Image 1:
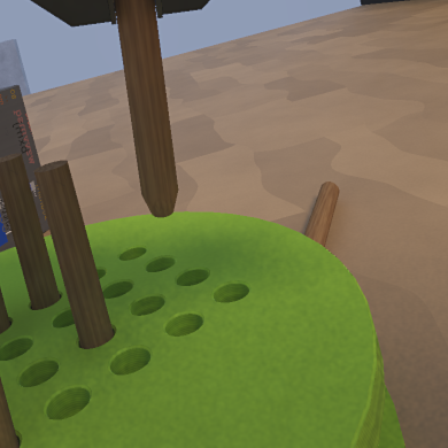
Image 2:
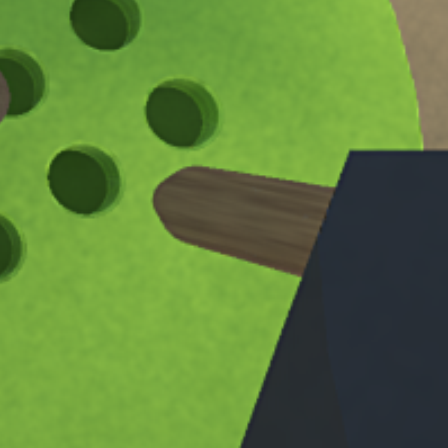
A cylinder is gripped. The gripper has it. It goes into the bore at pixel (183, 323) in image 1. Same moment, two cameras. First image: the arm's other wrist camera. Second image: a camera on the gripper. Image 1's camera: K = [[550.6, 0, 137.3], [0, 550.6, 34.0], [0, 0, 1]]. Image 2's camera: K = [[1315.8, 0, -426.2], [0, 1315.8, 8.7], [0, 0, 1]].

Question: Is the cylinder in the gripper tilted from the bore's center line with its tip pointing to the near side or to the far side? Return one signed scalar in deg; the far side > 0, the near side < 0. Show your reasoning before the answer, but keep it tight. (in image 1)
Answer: If it were straight, the cylinder would be seen about 71° from end-on
It's seen about 60° from end-on
Its rear end leans 71 - 60 = 11° to the near side, so its tip points to the far side
=> +11

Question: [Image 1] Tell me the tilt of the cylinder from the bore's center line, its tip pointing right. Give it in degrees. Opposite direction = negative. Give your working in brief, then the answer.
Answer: Tip at [162, 211]
30 mm back along its center line: [140, 47]
If it were straight, that would be at [119, 47]
The difference has a component of 19.8 px right
At about 5.86 px/mm, that's 19.8 / 5.86 = 3.4 mm
Its rear end leans asin(3.4 / 30) = 7° that way, so its tip points left
=> -7

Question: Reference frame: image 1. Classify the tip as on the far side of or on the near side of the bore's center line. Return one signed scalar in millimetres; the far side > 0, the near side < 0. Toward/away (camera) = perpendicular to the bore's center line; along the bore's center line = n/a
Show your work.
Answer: Image 1: tip at [162, 211], bore at [183, 323]
Image 2: tip at [175, 200], bore at [84, 178]
Let g be the gap along the axis, d the offset away from image 1's camera, and s the offset to the right in image 1
s ≈ 1.5 mm
In image 1 it looks 17.6 mm out along the axis: 0.88 g + 0.48 d = 17.6
In image 2 it looks 4.3 mm across the axis (down is positive): -0.95 d + 0.31 s = 4.3
Solving: g = 22.2 mm, d = -4.0 mm
=> -4.0

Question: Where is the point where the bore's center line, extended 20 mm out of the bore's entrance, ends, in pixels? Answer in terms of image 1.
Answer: [156, 219]

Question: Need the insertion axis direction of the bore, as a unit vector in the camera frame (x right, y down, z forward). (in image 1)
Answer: [0.25, 0.97, 0.02]

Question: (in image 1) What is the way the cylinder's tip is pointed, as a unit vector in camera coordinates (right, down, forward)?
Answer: [0.13, 0.97, 0.20]

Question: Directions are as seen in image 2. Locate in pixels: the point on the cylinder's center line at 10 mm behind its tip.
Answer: [234, 213]

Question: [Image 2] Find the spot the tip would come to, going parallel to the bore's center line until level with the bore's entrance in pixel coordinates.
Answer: [104, 218]

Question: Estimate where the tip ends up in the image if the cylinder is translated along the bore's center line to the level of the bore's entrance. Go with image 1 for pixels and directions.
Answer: [194, 332]
